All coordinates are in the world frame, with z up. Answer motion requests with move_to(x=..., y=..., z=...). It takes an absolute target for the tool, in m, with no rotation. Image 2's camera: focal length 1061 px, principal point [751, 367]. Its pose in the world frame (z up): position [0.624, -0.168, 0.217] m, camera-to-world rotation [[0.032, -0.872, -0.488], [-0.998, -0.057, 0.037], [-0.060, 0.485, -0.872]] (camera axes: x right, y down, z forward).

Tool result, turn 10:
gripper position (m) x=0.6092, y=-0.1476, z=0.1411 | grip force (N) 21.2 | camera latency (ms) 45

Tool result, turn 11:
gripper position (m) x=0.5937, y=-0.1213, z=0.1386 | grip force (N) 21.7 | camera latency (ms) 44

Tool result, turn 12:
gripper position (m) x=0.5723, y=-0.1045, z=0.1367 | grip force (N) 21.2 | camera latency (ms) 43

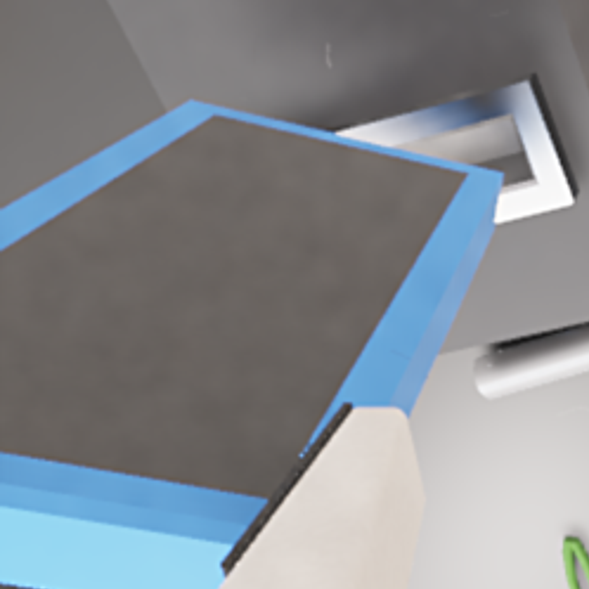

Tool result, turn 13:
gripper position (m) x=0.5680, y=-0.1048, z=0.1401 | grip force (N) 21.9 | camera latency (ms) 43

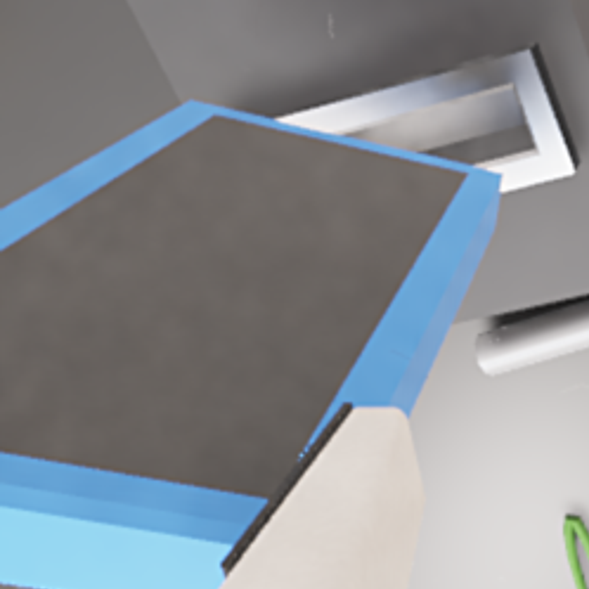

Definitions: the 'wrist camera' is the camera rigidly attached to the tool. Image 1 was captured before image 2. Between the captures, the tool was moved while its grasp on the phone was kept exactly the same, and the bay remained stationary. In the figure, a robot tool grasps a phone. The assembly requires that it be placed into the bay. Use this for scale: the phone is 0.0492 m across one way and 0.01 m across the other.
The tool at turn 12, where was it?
x=0.5723, y=-0.1045, z=0.1367
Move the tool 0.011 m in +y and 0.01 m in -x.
move_to(x=0.5580, y=-0.0938, z=0.1401)
